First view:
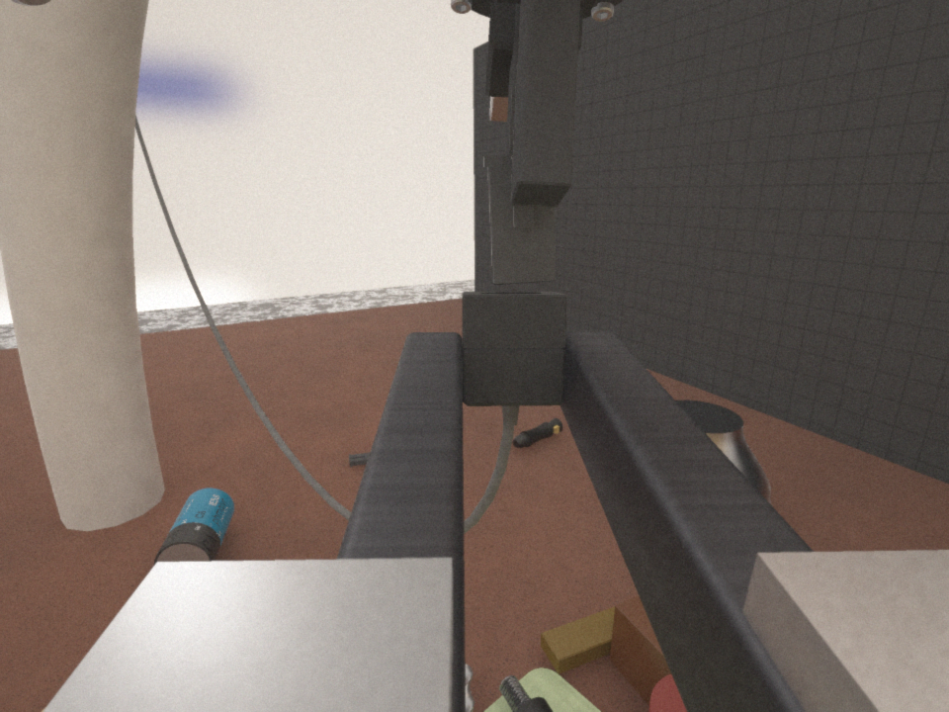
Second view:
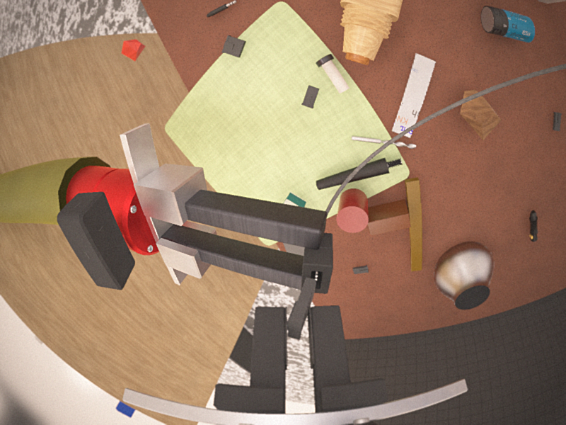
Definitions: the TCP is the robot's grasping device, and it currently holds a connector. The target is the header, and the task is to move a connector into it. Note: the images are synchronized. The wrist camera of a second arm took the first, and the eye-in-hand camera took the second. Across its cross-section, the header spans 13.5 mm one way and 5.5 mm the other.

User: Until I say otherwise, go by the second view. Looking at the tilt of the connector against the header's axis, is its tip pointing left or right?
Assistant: right

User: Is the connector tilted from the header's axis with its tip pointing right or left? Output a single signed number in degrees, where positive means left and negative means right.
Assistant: -11

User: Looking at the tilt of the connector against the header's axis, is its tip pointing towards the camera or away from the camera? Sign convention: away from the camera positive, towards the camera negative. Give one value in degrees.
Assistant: 4

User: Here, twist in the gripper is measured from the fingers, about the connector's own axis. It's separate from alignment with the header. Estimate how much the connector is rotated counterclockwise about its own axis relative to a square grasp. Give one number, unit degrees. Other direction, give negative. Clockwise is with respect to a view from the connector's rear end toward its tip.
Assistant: -1

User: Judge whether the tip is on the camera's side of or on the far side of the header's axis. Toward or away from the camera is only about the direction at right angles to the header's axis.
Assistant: far side

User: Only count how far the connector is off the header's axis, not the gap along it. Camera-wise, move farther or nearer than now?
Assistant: Nearer

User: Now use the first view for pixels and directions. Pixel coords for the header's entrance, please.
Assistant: (511, 293)

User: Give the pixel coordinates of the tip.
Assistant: (523, 280)

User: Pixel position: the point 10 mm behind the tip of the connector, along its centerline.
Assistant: (522, 233)

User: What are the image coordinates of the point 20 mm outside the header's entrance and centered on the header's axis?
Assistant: (513, 198)

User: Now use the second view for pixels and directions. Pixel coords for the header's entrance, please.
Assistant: (316, 280)

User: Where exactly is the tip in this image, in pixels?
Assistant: (310, 287)

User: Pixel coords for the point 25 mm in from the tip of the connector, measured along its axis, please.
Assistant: (294, 329)

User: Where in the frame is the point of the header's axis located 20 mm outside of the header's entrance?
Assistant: (313, 316)

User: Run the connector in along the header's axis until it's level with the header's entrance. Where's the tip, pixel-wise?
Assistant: (310, 282)

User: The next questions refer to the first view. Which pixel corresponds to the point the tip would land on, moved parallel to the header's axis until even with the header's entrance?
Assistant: (523, 293)

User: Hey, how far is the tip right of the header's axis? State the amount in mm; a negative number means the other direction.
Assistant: 2.5

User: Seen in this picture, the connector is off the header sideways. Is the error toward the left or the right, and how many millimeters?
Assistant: Toward the right, 2.5 mm

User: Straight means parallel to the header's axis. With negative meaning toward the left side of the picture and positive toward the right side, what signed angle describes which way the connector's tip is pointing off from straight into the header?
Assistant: +2°

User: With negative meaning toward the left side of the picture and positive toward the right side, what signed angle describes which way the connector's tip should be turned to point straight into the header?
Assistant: -2°

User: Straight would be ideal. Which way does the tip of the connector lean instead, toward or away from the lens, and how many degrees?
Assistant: Away from the lens, 11°

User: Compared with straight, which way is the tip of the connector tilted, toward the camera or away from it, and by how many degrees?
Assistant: Away from the camera, 11°
